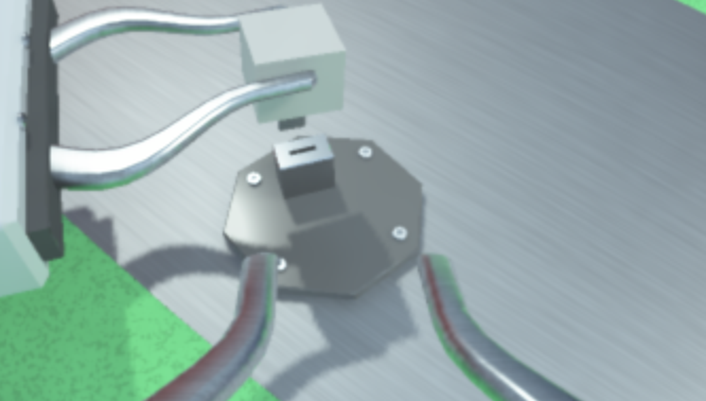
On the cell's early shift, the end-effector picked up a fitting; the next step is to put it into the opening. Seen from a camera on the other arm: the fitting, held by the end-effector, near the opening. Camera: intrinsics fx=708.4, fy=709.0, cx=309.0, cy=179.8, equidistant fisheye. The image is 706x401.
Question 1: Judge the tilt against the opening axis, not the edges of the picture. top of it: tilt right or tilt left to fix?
left
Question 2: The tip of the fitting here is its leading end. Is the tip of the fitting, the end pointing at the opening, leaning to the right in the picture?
No
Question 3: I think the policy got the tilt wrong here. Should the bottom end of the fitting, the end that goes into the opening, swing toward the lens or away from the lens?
away
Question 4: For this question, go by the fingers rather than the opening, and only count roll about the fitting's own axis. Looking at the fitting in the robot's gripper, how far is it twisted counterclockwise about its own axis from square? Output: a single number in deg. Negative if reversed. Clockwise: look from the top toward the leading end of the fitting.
-0.2
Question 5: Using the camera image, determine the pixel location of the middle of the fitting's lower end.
(291, 127)
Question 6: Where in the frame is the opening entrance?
(302, 150)
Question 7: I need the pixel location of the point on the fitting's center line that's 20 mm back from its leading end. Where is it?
(290, 77)
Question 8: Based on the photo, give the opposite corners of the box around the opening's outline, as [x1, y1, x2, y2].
[288, 145, 316, 155]
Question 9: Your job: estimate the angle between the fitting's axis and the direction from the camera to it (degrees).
47.8
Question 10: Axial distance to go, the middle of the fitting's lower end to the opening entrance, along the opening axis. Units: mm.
11.8 mm
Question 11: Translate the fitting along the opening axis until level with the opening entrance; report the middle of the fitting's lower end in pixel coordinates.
(294, 152)
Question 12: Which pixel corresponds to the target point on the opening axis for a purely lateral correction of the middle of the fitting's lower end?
(300, 125)
